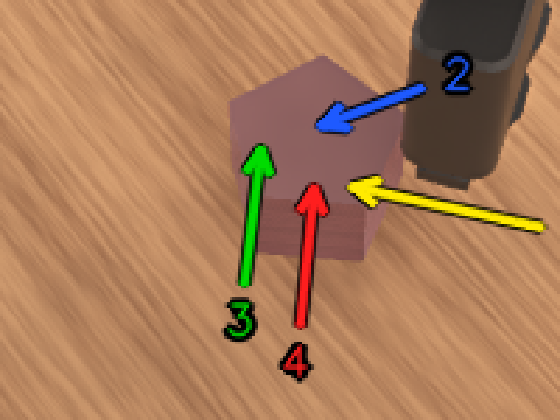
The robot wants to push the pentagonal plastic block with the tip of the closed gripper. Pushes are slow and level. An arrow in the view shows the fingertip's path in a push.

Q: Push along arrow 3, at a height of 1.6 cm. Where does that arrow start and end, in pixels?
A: From (244, 282) to (261, 149)

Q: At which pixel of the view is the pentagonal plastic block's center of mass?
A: (314, 163)

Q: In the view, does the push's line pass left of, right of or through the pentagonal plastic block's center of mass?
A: Left of it

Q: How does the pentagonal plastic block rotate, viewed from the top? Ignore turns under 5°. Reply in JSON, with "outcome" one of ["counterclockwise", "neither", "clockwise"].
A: {"outcome": "clockwise"}
